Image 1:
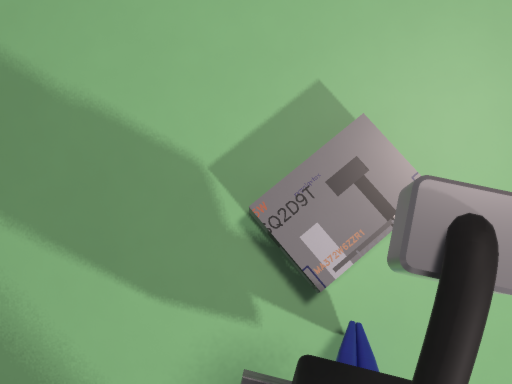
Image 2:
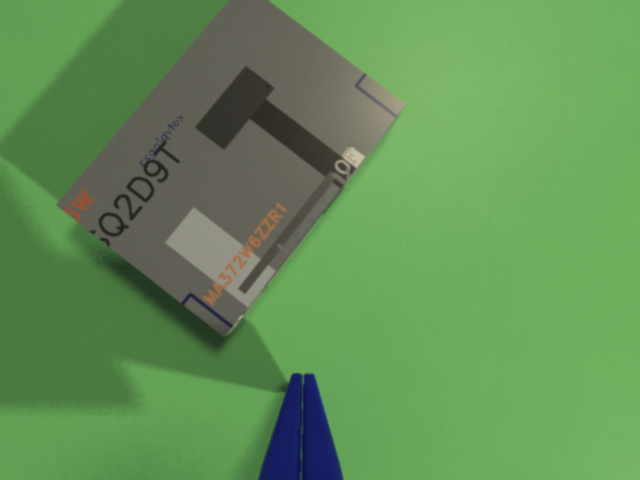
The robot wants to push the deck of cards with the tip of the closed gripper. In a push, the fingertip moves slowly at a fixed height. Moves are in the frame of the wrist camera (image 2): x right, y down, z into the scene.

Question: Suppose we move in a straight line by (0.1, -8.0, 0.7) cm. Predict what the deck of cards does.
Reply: It slides, and turns counterclockwise by about 25° (seen from above).

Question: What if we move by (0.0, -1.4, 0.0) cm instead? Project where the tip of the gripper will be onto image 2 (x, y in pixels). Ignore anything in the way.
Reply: (302, 342)

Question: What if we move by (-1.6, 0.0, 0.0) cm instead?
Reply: (249, 389)

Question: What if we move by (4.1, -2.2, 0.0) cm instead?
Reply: (437, 317)
